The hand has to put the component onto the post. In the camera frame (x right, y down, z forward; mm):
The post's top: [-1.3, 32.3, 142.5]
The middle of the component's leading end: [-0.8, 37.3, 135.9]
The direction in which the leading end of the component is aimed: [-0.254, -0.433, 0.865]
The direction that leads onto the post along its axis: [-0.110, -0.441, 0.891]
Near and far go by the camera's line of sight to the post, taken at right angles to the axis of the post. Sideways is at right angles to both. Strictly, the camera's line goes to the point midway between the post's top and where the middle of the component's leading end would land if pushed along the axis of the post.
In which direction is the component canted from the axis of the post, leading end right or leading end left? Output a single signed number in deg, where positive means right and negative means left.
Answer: -8.3
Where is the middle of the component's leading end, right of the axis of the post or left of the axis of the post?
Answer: Left
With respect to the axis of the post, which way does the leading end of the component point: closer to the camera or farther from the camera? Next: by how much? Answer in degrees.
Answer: Closer, 1.3°
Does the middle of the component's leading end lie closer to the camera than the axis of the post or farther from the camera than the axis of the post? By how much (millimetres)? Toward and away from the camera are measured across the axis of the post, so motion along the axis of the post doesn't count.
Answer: Farther, 1.5 mm
